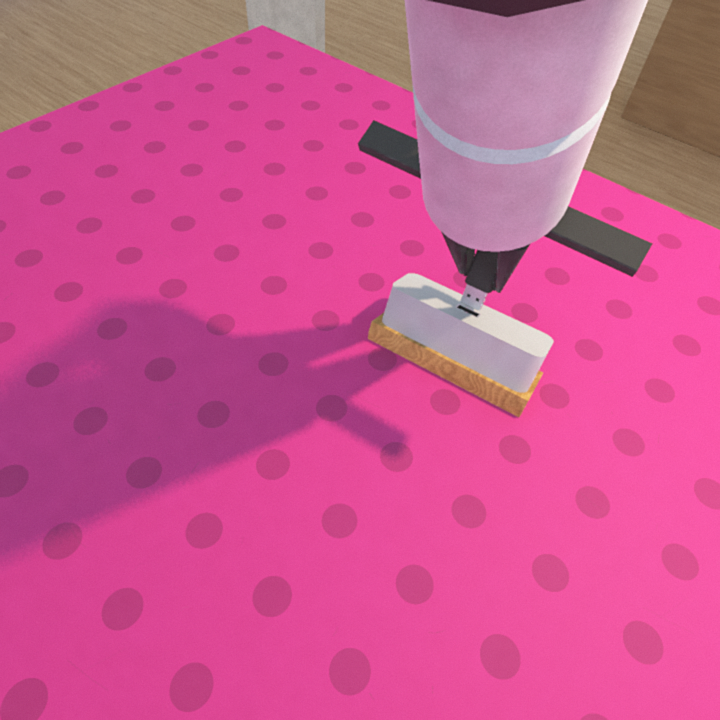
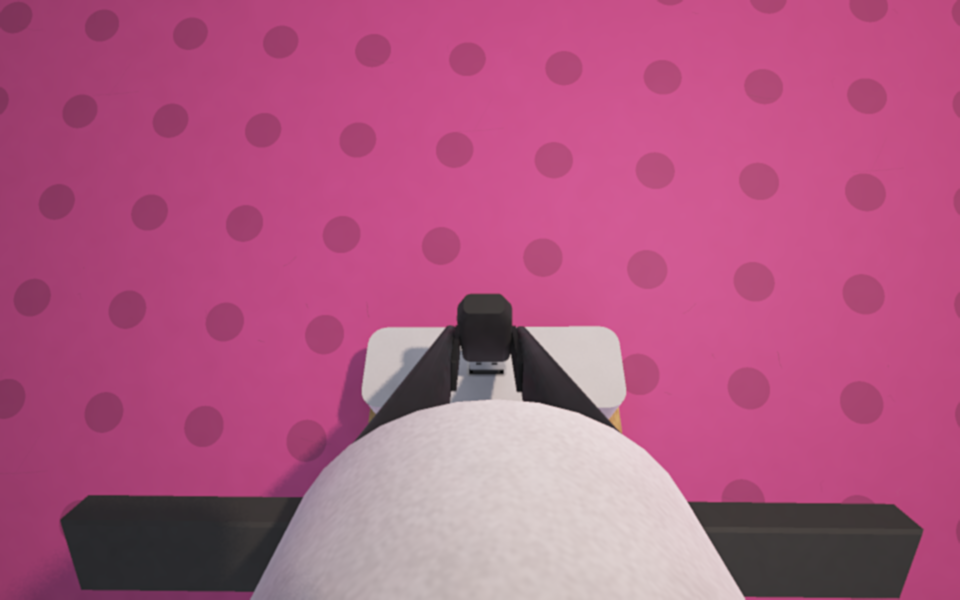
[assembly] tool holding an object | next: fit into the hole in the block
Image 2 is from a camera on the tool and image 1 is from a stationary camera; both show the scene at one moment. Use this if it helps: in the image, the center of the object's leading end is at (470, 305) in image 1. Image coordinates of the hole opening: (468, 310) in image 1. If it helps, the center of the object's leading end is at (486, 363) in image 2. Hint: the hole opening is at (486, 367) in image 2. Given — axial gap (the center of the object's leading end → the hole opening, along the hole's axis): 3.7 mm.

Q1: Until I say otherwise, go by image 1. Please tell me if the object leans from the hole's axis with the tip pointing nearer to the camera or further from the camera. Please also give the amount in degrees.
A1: 0°
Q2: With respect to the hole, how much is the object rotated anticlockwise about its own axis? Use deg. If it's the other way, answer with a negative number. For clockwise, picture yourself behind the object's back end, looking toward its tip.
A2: 0
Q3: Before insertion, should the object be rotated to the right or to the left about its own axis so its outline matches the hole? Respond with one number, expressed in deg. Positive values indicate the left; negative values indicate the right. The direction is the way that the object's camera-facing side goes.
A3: 0
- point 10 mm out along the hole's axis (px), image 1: (474, 295)
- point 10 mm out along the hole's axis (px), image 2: (485, 357)
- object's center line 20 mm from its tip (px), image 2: (485, 339)
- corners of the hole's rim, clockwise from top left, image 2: (469, 361), (504, 361), (504, 374), (468, 374)
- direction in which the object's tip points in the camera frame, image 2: [0.03, 0.49, 0.87]
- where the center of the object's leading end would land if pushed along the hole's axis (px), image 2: (487, 367)
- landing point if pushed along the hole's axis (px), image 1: (468, 310)
